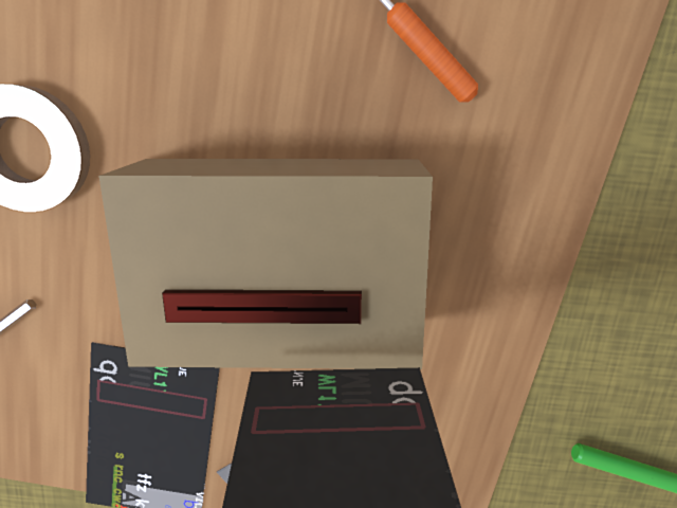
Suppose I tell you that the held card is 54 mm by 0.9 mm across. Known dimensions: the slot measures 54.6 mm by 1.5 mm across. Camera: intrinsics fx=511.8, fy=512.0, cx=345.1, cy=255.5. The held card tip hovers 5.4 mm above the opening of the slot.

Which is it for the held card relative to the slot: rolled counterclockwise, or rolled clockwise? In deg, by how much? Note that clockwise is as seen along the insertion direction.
0.0°

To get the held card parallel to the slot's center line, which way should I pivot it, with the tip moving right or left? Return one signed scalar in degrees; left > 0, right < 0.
-4.3

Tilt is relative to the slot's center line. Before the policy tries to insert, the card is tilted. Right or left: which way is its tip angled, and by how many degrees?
Left, 4.3 degrees

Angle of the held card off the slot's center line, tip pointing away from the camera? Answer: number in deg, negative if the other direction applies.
-3.4

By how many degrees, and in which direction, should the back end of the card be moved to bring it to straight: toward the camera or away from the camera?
3.4°, toward the camera

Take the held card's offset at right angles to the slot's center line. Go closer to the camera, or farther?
Closer.

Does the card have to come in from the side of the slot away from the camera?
Yes

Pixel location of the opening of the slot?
(262, 309)

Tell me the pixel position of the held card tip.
(335, 370)

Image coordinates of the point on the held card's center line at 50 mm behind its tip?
(341, 499)

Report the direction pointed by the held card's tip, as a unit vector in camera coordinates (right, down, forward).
[-0.04, -0.39, 0.92]

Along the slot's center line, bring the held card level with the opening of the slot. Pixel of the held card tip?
(336, 361)

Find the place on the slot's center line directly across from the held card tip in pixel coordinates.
(259, 316)
